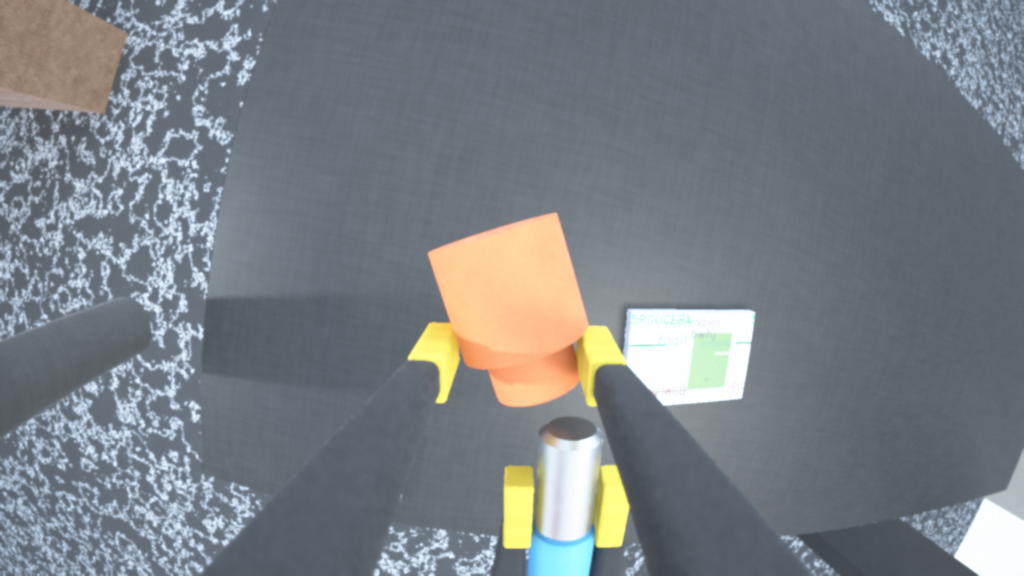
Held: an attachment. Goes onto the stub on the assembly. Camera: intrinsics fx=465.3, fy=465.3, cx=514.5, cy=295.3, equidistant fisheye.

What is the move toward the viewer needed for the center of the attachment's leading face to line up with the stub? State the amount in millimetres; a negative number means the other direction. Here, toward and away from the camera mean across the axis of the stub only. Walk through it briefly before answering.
Leading end at (539, 385), stub at (571, 428)
Gap along the axis ≈ 12.0 mm
Pushed straight on, it lands at (538, 422)
Its miss has a component of 3.6 px away from the viewer
Scale that way ≈ 1.66 px/mm
Offset = 3.6 / 1.66 = 2.2 mm
Answer: 2.2

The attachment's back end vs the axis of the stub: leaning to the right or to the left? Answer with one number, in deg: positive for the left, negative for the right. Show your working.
Leading end at (539, 385)
30 mm back along its center line: (508, 284)
If it were straight, that would be at (543, 280)
The difference has a component of 35.1 px to the left
At about 3.78 px/mm, that's 35.1 / 3.78 = 9.3 mm
Its back end leans asin(9.3 / 30) = 18° that way, so its leading end points to the right
Answer: 18

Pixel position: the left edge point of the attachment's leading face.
(498, 395)
